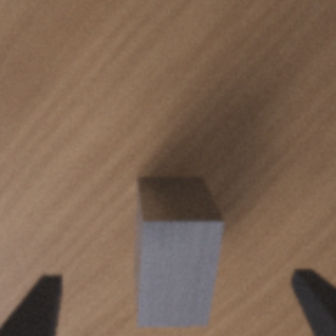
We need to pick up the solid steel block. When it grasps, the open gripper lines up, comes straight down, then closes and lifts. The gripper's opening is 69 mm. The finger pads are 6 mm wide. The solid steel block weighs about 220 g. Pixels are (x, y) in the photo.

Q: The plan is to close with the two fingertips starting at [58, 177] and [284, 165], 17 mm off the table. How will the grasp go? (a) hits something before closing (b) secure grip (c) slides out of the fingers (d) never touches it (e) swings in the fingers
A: d
